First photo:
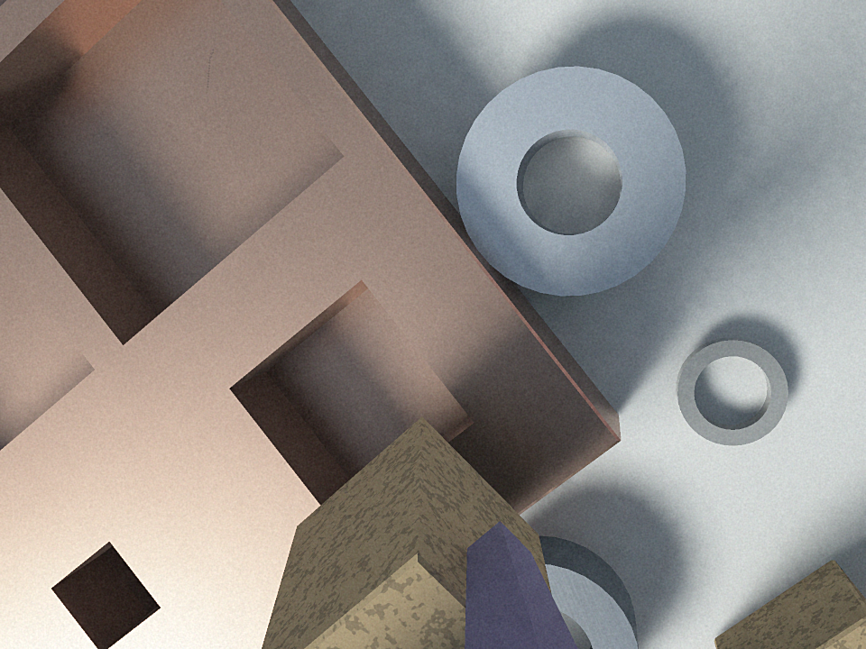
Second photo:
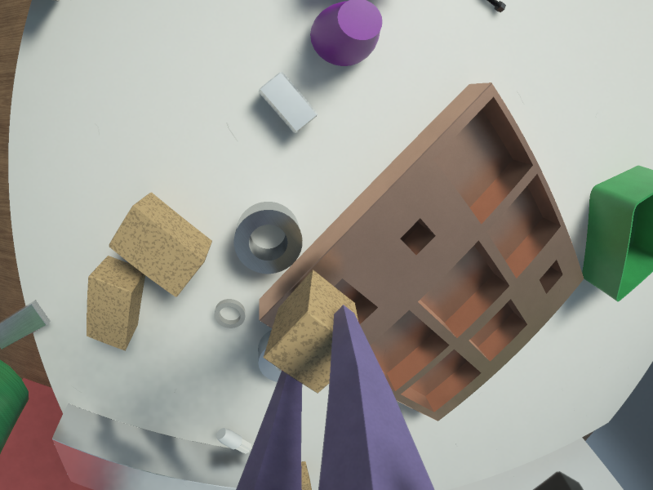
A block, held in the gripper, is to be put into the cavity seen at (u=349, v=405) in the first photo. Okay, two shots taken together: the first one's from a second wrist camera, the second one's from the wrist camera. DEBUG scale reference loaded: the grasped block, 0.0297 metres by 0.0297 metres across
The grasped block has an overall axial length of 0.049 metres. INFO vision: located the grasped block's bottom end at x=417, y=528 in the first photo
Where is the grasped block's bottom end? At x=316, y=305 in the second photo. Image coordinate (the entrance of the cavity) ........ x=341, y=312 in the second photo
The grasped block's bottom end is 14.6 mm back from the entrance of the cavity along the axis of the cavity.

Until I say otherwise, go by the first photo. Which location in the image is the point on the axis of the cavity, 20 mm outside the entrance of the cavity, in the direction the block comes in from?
x=320, y=426

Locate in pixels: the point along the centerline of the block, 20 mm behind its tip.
x=416, y=587

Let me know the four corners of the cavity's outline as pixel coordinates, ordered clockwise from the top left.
x=229, y=388, x=361, y=279, x=474, y=422, x=337, y=526

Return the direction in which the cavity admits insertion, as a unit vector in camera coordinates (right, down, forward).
[0.16, -0.10, 0.98]

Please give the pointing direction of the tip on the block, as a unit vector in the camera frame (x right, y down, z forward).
[0.00, -0.26, 0.97]

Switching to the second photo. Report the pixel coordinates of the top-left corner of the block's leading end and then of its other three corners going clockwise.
x=313, y=270, x=353, y=302, x=319, y=336, x=280, y=307

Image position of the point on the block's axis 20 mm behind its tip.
x=315, y=322

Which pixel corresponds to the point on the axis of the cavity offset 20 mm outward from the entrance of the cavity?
x=349, y=331

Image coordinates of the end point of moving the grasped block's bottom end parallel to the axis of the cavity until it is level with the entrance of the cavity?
x=312, y=291

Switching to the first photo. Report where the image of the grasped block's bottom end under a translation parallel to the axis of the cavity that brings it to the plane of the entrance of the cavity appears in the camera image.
x=431, y=505

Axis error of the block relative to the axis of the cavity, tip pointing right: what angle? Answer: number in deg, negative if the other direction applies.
-9

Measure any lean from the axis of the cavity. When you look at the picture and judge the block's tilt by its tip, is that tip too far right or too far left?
The tip is too far left.

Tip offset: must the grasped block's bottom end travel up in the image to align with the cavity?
yes

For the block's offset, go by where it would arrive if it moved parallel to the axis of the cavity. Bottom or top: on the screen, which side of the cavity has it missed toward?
bottom

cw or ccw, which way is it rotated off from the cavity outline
ccw

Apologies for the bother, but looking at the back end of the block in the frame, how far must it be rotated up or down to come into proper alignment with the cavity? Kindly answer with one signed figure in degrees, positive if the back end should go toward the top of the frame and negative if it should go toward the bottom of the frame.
+9°
